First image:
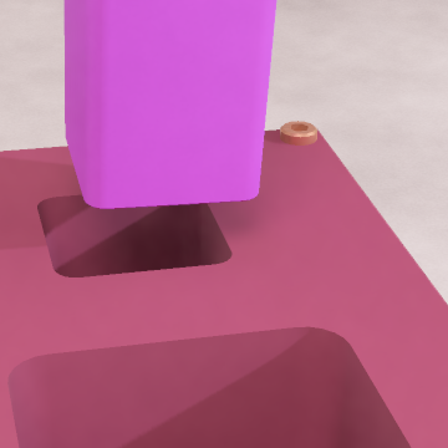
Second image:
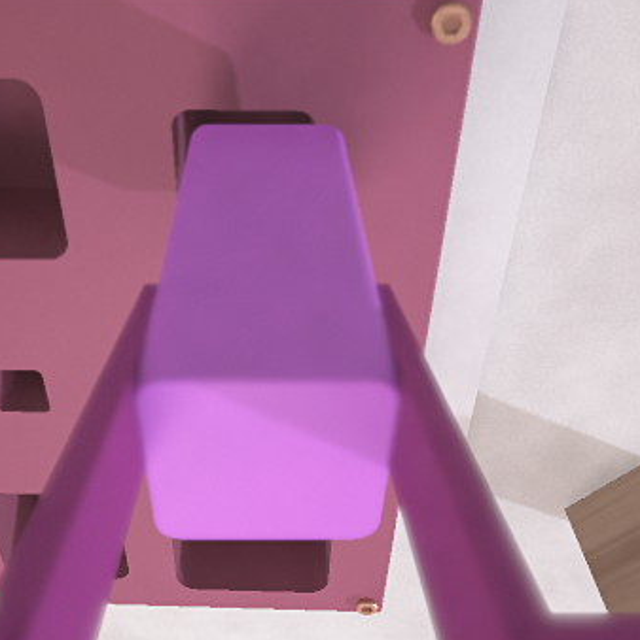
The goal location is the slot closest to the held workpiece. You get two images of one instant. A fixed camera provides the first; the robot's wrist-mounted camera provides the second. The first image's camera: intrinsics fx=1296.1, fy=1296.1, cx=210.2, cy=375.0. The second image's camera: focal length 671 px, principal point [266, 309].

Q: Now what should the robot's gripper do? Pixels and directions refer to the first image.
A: Swing the held workpiece's rear end 2.4 degrees to the left and 3.3 degrees further from the camera, pivoting on its tip. Shift the held workpiece 4.5 mm to the left and 2.4 mm nearer to the camera. Then push it straight in.

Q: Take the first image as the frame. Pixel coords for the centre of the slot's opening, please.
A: [131, 229]

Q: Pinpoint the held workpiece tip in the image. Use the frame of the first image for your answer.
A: [159, 163]

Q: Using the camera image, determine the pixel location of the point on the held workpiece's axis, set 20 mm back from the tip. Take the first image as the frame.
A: [164, 44]

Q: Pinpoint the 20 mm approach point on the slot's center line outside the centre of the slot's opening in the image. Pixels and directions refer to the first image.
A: [129, 112]

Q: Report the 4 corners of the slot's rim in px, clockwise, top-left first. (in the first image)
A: [34, 198], [197, 184], [237, 262], [56, 279]

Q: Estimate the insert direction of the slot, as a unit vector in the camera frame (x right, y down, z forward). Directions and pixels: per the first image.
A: [-0.02, 0.83, 0.56]

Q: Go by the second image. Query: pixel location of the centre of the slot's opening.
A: [244, 179]

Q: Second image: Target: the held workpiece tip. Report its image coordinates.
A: [266, 193]

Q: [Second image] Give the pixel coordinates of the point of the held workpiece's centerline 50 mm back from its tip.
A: [266, 374]

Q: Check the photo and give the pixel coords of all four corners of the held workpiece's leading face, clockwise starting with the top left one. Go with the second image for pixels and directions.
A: [189, 124], [343, 124], [334, 253], [199, 253]

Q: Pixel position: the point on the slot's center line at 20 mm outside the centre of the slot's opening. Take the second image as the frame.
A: [237, 223]

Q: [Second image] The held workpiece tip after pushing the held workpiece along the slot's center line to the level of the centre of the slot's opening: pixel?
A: [268, 172]

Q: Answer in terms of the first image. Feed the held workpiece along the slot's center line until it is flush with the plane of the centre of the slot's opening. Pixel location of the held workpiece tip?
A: [159, 222]

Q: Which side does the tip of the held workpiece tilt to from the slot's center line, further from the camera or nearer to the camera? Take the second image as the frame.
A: Nearer

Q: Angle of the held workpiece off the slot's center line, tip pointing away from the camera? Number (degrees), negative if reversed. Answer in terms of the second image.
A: -3.4
